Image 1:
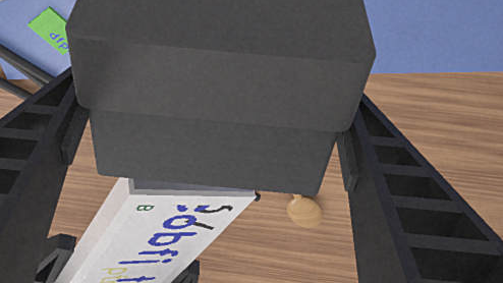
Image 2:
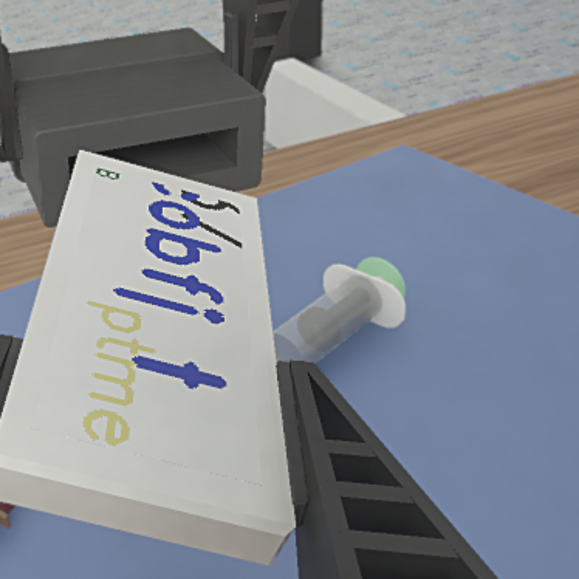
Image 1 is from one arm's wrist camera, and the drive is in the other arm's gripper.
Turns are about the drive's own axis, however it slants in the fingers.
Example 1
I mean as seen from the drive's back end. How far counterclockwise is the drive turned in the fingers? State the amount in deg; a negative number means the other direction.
-12
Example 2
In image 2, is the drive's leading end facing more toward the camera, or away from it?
away
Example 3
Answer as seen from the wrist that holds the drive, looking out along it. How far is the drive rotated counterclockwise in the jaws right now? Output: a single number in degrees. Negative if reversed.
-12
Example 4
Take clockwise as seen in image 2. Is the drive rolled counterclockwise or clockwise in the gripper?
clockwise
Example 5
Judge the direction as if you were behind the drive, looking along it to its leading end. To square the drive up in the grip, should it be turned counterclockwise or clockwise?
counterclockwise
